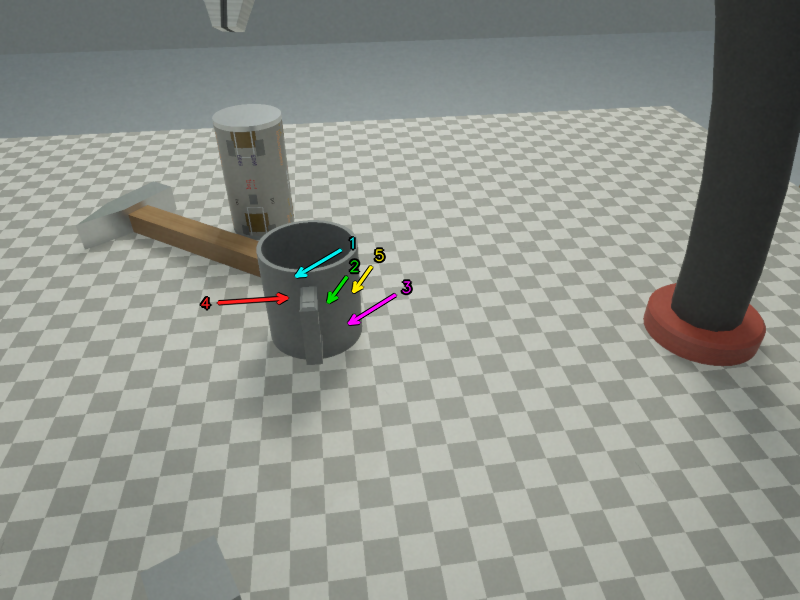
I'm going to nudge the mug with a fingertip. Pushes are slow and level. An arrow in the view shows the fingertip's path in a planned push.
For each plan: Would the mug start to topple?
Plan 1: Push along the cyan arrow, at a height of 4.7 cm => No.
